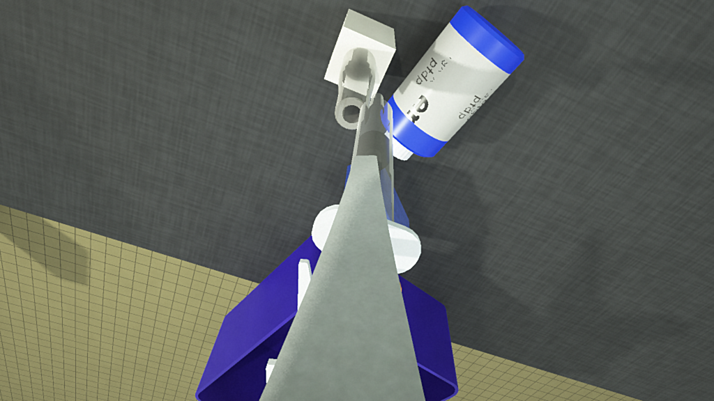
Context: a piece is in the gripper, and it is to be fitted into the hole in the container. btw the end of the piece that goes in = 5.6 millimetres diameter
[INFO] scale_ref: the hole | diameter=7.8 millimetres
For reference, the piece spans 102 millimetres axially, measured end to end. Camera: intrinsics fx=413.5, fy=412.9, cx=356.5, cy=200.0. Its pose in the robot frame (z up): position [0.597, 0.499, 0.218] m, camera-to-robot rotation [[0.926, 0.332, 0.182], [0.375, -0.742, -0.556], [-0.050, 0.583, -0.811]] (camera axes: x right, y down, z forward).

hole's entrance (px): x=351, y=114
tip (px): x=377, y=98
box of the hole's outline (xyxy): [342, 105, 361, 123]
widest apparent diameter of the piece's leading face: 12 px
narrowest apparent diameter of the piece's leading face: 11 px
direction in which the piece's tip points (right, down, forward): [0.07, -0.55, 0.83]
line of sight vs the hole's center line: 24 degrees
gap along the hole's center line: 1.3 mm
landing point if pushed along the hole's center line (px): x=377, y=97
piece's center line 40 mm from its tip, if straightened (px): x=376, y=148

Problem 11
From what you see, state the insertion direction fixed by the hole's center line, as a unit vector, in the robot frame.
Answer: [0.00, 0.00, -1.00]

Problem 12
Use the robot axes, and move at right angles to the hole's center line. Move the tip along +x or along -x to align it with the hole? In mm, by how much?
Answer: -x, 6.4 mm

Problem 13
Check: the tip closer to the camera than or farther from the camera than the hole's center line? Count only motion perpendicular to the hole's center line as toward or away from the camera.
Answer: closer

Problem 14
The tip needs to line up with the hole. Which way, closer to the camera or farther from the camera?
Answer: farther

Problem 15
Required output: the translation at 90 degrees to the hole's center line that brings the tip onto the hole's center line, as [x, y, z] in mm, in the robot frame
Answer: [-6.4, -10.4, 0.0]

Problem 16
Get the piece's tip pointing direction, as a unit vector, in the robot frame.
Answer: [0.03, -0.03, -1.00]

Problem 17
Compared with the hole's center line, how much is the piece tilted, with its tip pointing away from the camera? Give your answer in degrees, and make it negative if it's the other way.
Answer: 2

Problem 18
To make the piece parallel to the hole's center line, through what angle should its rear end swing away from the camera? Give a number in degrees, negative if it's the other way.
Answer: 2

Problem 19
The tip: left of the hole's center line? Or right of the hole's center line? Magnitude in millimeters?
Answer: right, 9.3 mm

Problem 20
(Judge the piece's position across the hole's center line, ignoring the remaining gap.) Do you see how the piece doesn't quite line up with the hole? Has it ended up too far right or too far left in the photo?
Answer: It's ended up too far right.

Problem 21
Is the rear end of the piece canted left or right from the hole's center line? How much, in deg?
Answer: left, 1 degree
